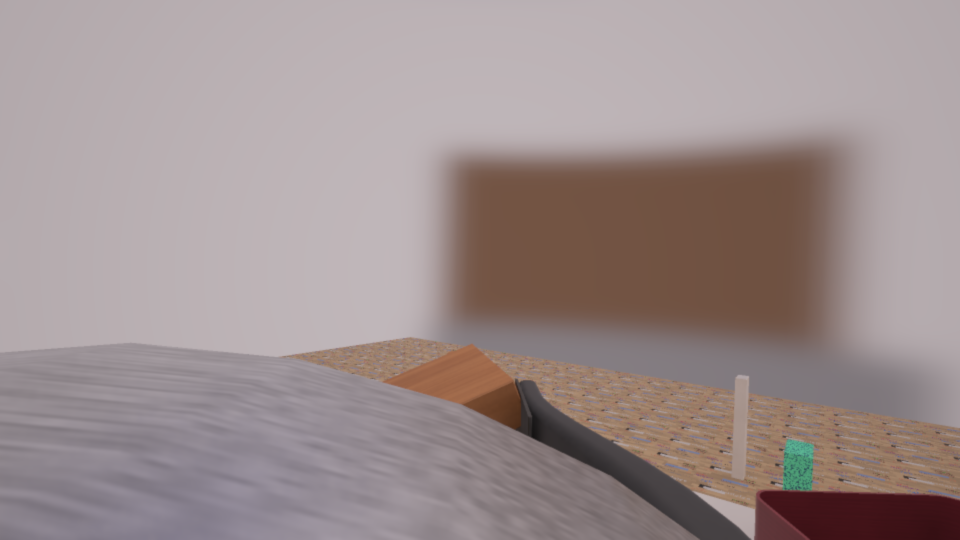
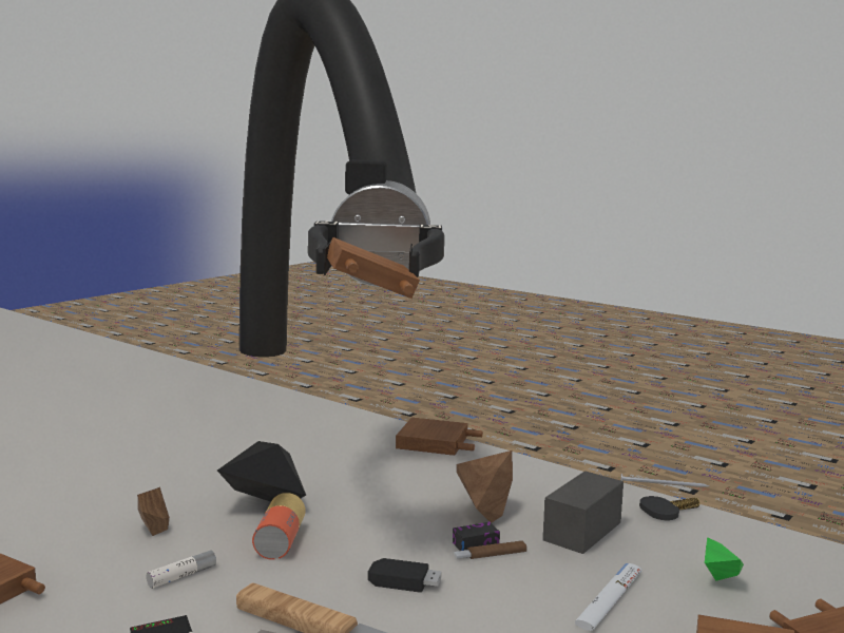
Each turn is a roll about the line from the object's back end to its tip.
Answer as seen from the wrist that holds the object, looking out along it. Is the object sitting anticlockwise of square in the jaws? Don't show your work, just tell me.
Yes
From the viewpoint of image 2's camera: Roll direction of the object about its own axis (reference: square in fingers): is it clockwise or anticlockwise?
Clockwise
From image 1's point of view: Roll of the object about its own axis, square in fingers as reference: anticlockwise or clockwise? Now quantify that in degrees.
Anticlockwise, 21°
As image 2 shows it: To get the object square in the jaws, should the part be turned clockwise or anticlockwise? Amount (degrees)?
Anticlockwise, 21°
